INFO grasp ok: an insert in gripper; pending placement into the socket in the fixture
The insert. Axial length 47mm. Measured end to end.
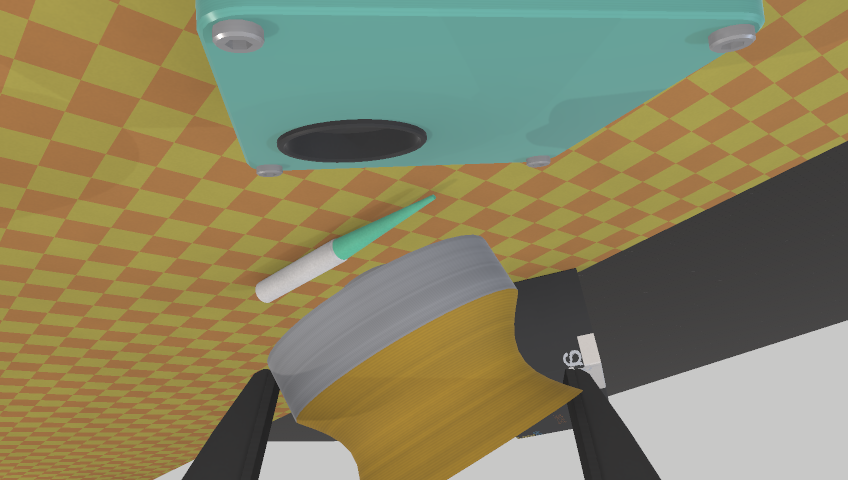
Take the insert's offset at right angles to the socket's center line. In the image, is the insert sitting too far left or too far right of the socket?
Right
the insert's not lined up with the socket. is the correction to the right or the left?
to the left
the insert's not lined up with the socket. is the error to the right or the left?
to the right
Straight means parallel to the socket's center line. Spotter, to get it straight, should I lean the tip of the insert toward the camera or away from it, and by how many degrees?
Toward the camera, 16°
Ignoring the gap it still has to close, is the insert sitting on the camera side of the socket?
No
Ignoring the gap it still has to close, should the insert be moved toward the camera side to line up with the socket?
Yes
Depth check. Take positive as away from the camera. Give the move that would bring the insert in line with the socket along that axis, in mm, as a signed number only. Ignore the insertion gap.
-10
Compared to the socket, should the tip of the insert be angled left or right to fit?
Right.
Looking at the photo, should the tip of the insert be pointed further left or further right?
It should be pointed further right.
